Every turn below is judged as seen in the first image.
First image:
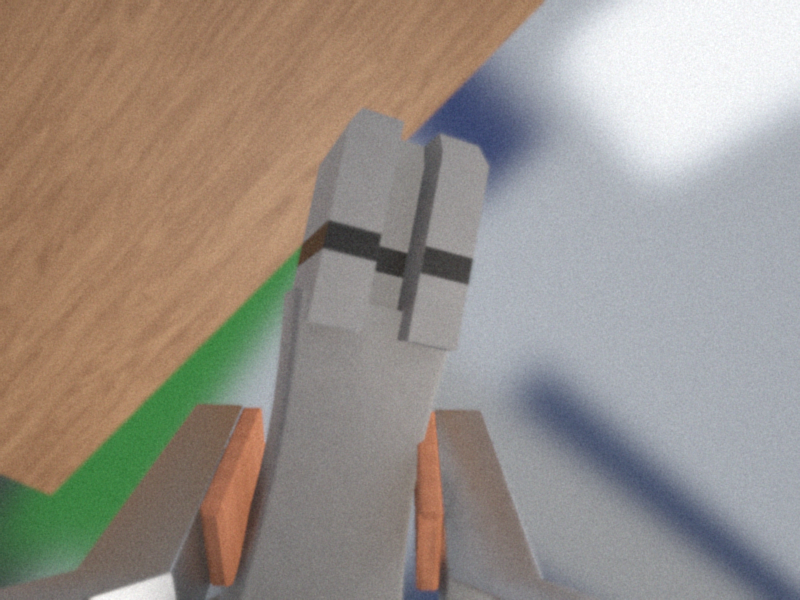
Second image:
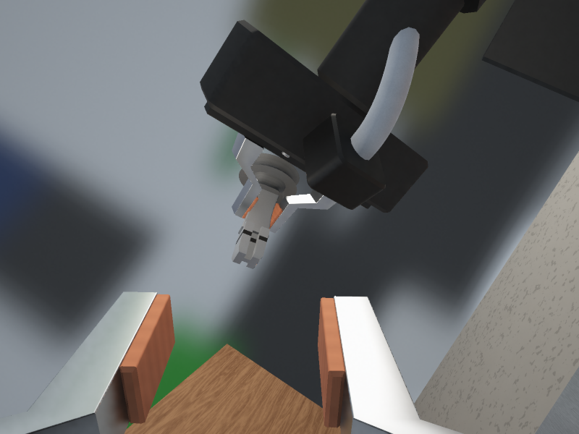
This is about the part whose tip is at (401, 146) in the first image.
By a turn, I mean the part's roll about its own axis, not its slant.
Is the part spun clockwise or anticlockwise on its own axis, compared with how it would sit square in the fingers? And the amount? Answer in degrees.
Clockwise, 19°
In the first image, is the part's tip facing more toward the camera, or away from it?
Away
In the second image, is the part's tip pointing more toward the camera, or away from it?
Toward
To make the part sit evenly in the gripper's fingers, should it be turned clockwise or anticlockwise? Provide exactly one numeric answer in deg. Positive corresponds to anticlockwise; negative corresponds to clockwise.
19
